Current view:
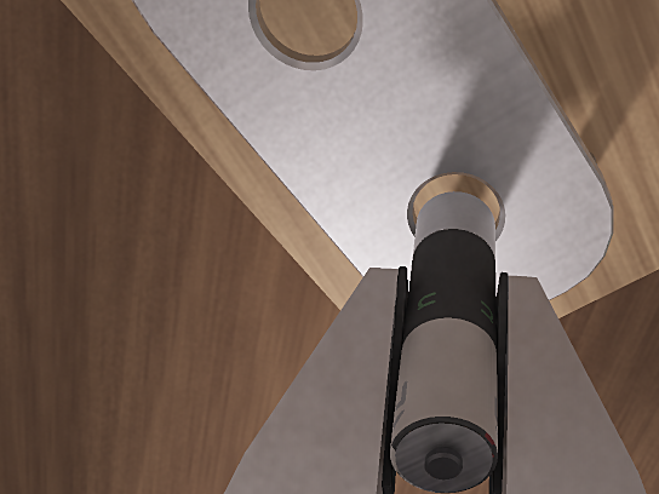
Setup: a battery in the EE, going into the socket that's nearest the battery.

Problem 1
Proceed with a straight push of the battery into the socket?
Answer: Yes. It's lined up and straight, so slide it straight in.
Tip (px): (455, 225)
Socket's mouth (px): (456, 216)
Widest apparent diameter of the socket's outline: 88 px
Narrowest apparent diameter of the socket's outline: 76 px
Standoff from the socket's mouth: 2 mm
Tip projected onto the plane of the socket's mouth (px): (456, 217)
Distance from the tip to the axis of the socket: 0 mm
